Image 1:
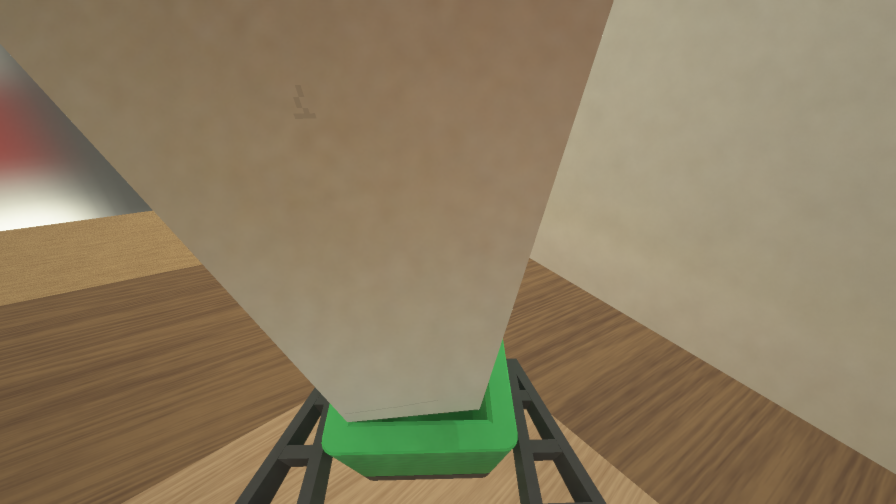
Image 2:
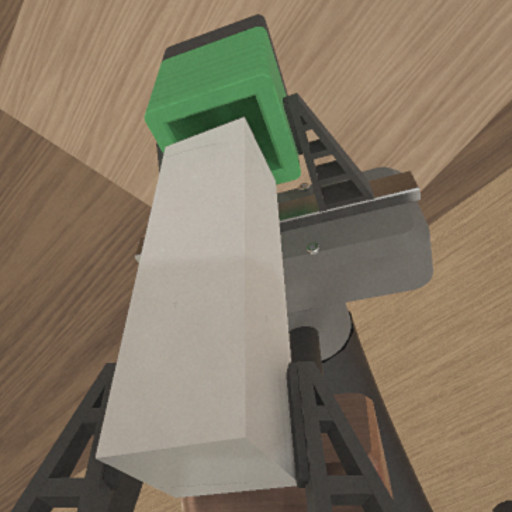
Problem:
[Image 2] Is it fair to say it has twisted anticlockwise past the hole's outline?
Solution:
Yes

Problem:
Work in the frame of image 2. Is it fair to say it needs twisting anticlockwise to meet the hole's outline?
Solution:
No

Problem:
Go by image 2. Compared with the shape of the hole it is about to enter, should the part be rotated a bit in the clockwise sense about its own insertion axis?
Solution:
Yes

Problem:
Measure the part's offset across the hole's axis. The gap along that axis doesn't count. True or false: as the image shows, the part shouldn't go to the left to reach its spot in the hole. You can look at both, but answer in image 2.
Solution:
True

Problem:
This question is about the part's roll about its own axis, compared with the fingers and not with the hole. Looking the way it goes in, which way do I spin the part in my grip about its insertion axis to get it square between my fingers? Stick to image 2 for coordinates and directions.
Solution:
Clockwise

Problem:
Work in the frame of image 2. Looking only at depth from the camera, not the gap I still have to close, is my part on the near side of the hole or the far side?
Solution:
It's on the far side.
